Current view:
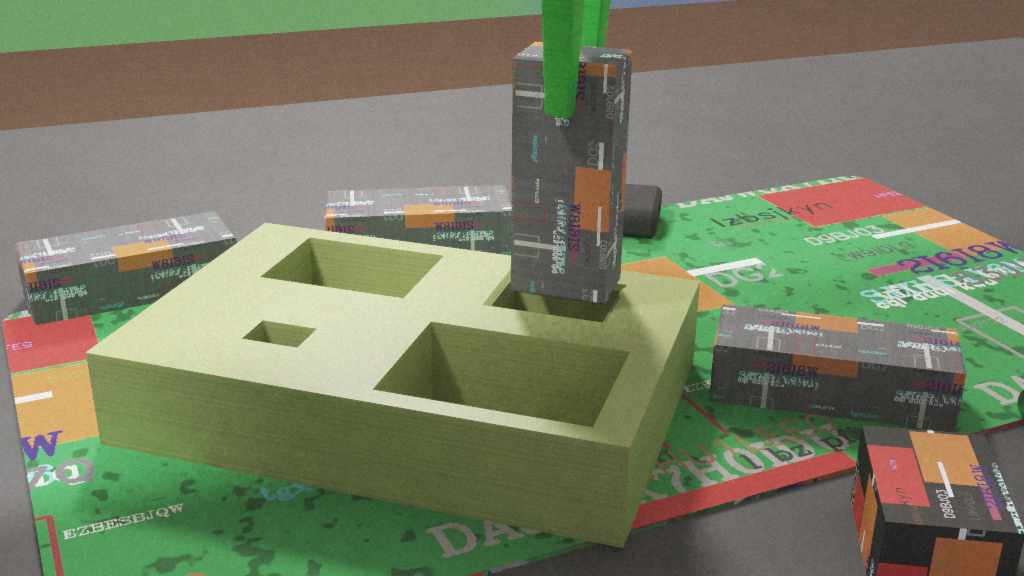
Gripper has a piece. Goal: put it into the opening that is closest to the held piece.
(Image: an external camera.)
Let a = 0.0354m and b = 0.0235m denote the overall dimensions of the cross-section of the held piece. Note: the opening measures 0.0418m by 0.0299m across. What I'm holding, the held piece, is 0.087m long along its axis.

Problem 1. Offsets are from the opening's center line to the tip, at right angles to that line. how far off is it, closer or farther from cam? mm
farther, 3 mm

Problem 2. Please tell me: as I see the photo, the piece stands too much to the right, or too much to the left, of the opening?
Too much to the right

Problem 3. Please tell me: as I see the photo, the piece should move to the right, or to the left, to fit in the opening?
To the left

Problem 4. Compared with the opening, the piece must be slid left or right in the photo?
Left
